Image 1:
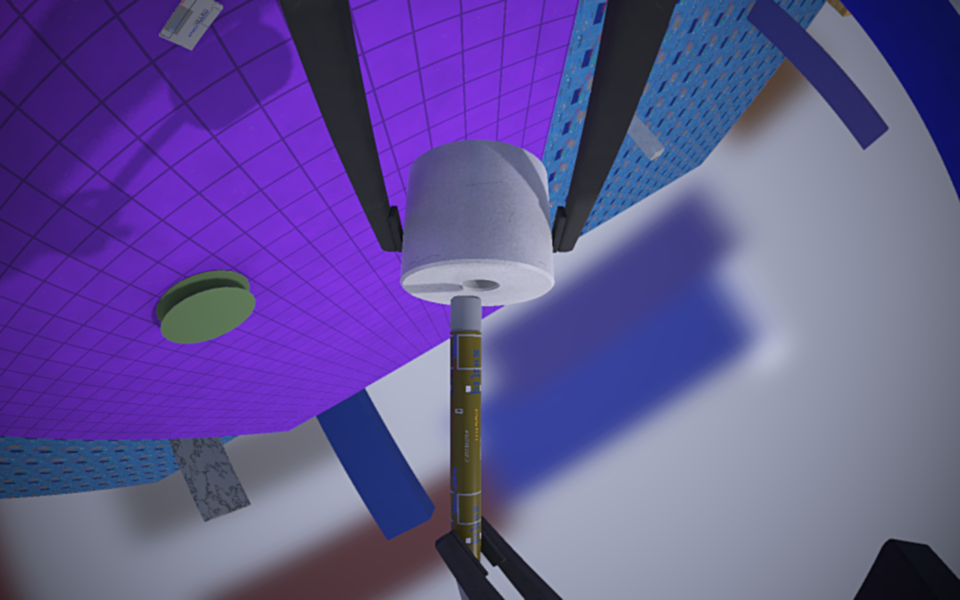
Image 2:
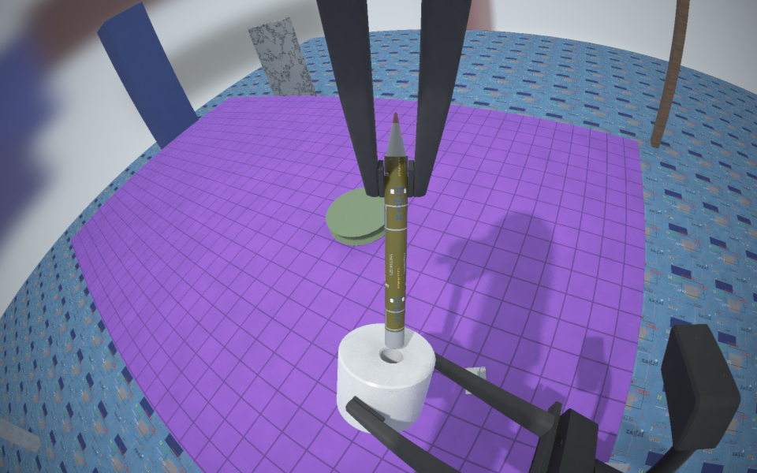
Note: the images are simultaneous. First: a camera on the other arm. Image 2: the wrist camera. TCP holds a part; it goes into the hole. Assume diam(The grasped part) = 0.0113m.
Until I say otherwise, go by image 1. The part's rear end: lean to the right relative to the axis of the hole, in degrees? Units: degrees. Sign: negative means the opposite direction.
0
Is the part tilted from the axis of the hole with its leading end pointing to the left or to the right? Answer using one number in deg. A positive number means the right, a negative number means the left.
0
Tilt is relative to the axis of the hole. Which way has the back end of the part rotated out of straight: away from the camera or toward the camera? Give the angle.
Away from the camera, 7°
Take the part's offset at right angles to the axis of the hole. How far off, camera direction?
2 mm too far from the camera.
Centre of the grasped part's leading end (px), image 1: (465, 297)
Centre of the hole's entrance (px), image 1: (479, 285)
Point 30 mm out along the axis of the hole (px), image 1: (479, 368)
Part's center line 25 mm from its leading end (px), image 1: (465, 365)
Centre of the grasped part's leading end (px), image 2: (394, 344)
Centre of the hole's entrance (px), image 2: (391, 354)
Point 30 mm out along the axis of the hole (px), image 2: (398, 313)
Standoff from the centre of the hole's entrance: 4 mm
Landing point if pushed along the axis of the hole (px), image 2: (393, 349)
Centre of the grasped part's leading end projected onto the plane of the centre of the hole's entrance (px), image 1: (466, 287)
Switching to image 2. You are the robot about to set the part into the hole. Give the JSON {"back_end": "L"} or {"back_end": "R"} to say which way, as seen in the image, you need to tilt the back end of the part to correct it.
{"back_end": "R"}
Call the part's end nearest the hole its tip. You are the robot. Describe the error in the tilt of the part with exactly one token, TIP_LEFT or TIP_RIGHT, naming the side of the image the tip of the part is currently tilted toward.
TIP_RIGHT
